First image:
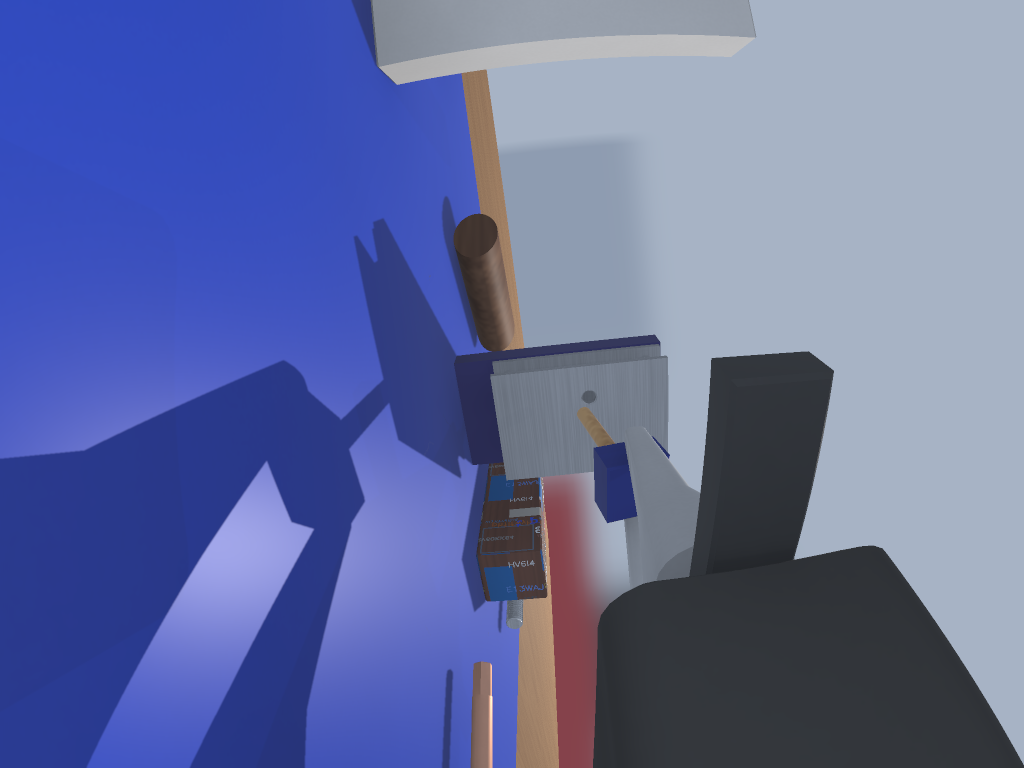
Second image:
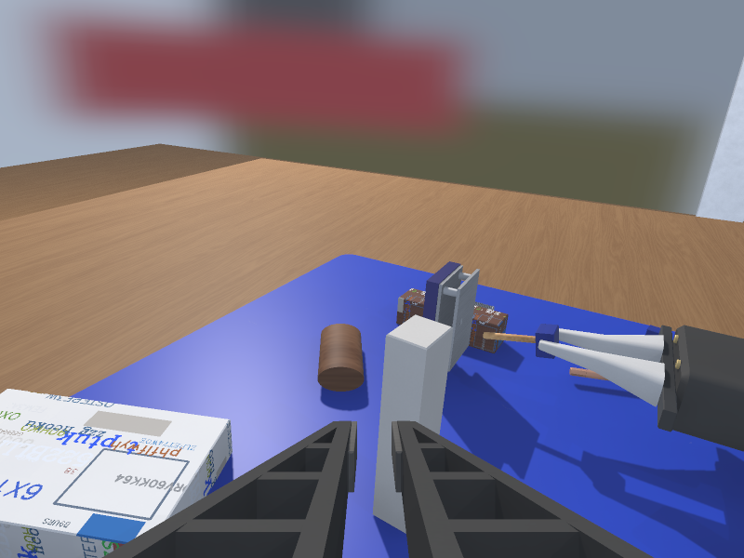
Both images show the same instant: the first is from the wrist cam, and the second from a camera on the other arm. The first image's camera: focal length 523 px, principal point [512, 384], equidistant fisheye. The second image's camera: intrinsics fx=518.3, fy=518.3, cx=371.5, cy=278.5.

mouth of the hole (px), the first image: [589, 397]
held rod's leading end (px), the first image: [583, 413]
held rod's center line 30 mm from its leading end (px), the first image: [618, 461]
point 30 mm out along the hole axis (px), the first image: [600, 441]
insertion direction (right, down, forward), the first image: [0.03, -0.40, 0.92]
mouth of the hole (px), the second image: [460, 321]
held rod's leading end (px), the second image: [484, 335]
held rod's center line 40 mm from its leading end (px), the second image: [549, 340]
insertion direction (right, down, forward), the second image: [-0.88, -0.22, 0.41]
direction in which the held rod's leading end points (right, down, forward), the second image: [-0.87, -0.03, 0.49]
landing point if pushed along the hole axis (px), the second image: [458, 328]
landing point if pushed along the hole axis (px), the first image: [578, 390]
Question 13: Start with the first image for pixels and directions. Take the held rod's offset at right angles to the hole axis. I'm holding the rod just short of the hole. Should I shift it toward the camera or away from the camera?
I should shift it away from the camera.
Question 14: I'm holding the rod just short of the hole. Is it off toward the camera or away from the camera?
It's off toward the camera.
